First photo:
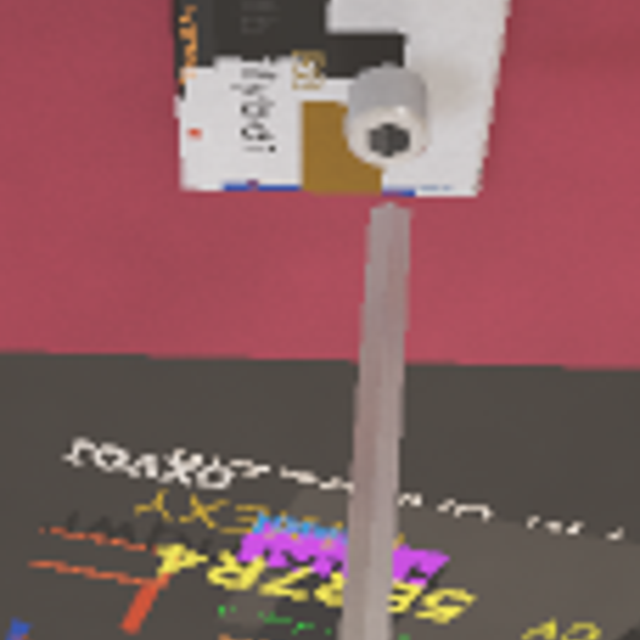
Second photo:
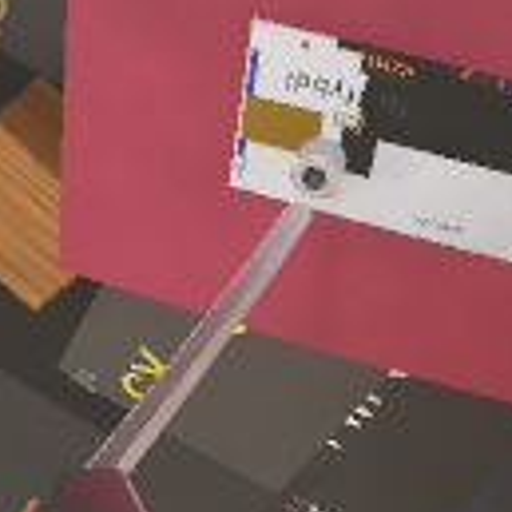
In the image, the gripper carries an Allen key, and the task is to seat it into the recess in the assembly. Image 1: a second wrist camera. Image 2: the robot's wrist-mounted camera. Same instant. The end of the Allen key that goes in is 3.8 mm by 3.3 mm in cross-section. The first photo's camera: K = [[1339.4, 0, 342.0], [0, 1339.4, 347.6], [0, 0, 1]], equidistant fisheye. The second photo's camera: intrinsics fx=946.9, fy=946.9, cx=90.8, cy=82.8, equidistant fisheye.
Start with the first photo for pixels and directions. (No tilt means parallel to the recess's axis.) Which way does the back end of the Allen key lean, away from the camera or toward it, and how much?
Away from the camera, 6 degrees.

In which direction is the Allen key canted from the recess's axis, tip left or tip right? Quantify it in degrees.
Right, 4°

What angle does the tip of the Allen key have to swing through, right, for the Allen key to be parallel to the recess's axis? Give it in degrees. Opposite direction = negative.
-4

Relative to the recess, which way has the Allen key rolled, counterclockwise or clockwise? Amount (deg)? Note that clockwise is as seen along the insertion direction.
Can't tell exactly from this view: somewhere between 15° clockwise and 20° counterclockwise. A closer look or another angle would help.

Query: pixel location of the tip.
[390, 214]

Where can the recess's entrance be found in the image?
[388, 140]

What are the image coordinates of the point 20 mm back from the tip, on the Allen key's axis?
[377, 435]

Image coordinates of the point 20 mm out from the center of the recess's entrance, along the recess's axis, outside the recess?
[392, 325]

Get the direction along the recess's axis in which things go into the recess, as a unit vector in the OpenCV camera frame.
[0.01, -0.80, 0.60]

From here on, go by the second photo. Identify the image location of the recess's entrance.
[314, 178]

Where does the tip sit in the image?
[299, 212]

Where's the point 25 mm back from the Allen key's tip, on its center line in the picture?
[226, 314]

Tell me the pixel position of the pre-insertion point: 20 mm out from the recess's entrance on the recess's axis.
[278, 261]

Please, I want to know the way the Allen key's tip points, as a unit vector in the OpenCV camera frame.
[0.50, -0.35, 0.79]

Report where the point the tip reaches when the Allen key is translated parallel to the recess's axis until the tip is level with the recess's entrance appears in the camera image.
[313, 178]

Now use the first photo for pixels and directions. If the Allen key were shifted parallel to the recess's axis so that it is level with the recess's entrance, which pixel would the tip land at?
[388, 140]

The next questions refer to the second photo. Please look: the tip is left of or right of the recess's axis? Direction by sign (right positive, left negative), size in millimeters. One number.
0.0
